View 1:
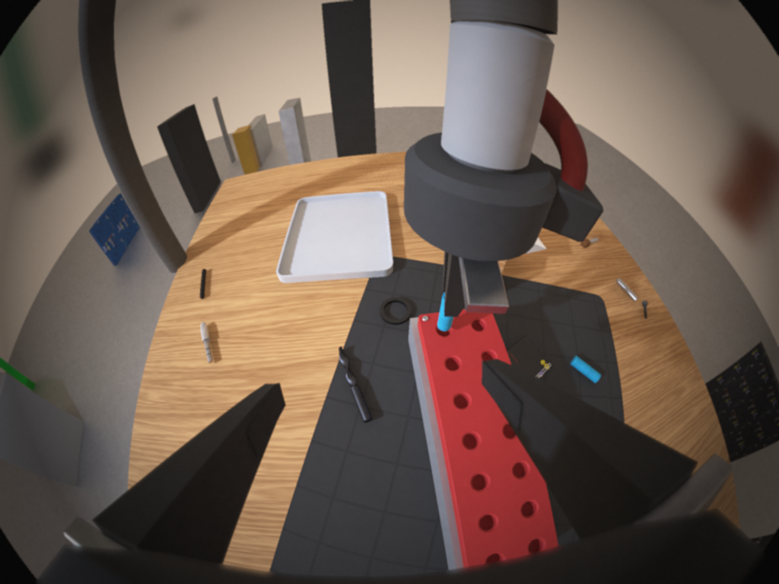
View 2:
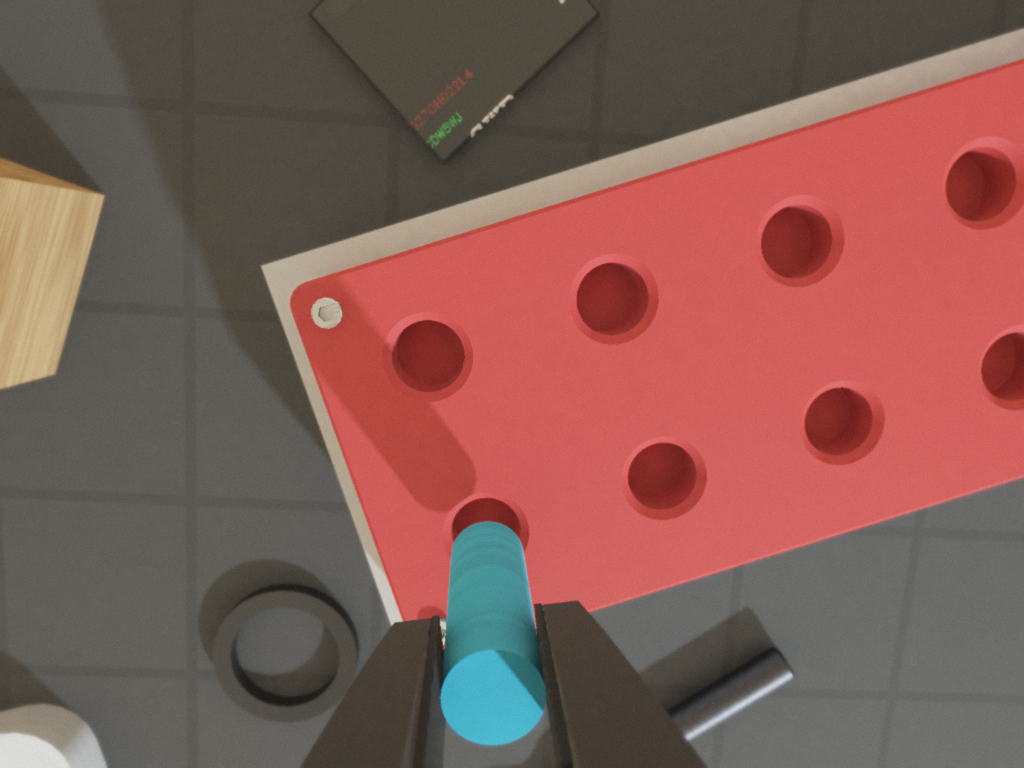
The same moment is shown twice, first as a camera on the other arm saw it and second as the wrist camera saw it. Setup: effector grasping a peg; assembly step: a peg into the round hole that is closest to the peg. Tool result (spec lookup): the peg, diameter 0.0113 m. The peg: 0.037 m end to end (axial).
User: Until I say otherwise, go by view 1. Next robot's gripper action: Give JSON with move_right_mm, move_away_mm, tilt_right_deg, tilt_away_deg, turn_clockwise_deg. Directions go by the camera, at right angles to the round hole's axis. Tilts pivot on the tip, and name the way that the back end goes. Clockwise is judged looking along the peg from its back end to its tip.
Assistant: {"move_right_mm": 0.9, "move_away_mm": 0.2, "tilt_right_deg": 1, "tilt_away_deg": 0, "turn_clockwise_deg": 0}

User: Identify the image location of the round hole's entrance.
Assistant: (444, 329)

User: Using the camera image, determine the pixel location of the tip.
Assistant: (444, 325)

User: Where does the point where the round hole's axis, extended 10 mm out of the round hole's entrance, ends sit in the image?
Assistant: (445, 323)

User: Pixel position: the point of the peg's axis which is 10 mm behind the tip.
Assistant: (445, 318)

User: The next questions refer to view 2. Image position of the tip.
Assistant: (487, 555)

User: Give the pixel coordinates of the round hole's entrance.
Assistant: (486, 534)

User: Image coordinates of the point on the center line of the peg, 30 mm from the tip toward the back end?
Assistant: (492, 662)

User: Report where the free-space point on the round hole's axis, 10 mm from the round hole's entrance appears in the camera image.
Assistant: (487, 558)

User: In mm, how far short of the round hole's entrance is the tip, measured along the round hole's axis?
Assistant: 7.0 mm

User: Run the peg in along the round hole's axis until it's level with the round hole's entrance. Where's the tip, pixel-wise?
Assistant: (486, 539)

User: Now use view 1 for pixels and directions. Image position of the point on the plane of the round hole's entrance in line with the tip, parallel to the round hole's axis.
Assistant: (443, 329)

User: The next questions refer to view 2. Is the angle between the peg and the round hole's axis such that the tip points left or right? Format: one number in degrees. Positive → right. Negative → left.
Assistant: 0
